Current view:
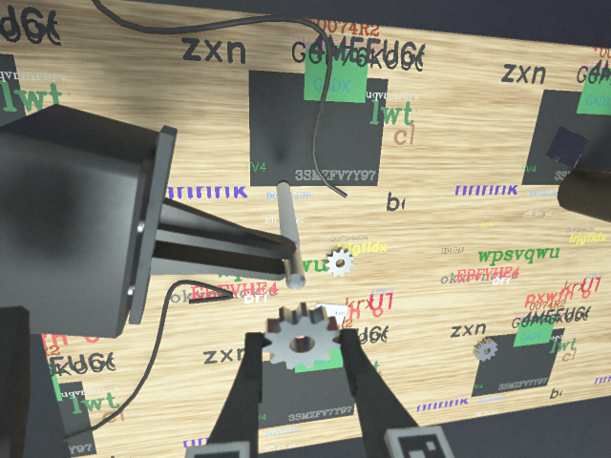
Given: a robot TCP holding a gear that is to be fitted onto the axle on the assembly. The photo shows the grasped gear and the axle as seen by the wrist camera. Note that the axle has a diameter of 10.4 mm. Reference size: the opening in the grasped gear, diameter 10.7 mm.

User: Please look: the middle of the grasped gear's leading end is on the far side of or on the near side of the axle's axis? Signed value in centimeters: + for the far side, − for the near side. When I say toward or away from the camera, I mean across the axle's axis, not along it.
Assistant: 0.15
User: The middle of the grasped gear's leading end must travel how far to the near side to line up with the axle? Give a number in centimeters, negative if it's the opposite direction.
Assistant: 0.15
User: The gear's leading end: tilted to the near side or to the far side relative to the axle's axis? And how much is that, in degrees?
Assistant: near side, 3°
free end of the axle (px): [296, 284]
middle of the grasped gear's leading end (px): [300, 329]
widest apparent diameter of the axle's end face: 13 px
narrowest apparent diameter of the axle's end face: 10 px
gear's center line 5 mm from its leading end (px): [301, 339]
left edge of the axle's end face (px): [289, 285]
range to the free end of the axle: 16.7 cm
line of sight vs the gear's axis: 50°
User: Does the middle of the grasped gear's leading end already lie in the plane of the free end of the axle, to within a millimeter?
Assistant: no
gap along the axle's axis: 2.88 cm
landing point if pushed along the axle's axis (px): [294, 286]
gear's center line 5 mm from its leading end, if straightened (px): [301, 338]
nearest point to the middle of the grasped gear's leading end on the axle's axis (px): [301, 326]
